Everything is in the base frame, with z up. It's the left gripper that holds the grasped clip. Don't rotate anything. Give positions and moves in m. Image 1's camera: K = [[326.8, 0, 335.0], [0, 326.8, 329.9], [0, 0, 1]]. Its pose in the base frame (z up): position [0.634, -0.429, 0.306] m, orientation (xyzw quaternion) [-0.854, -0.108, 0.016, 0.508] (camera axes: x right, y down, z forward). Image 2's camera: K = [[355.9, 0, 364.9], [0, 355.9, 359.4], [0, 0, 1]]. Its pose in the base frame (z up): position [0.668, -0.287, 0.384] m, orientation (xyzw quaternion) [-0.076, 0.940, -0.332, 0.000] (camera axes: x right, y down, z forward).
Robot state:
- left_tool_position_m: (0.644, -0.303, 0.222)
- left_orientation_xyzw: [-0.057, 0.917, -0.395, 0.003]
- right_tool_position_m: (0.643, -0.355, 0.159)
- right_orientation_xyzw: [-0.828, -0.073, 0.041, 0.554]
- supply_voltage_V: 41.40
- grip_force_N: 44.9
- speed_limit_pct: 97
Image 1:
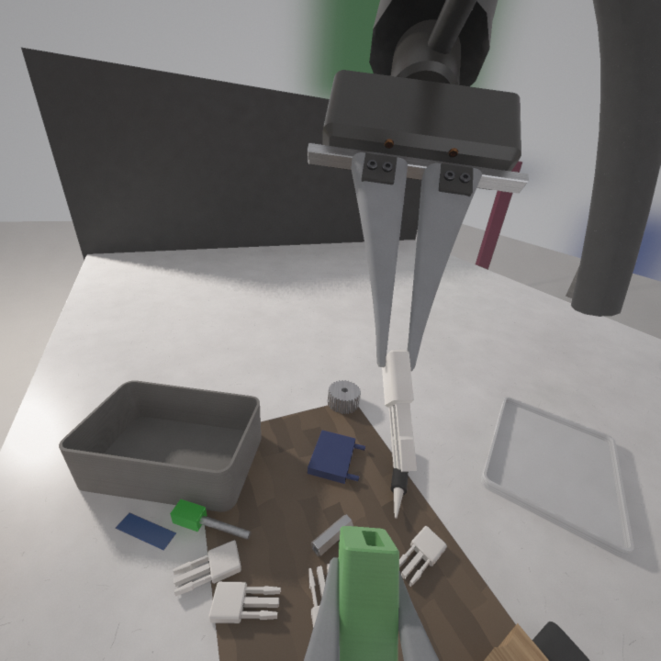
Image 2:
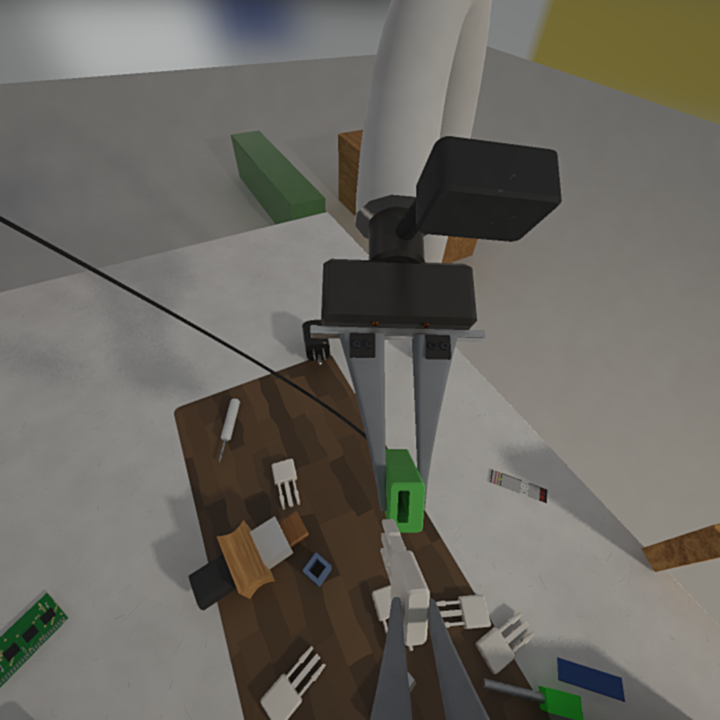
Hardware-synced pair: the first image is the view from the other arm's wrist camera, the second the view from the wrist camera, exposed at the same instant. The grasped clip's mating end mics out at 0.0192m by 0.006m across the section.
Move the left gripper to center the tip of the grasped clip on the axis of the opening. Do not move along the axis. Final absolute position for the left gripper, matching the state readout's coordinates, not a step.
(0.632, -0.305, 0.222)
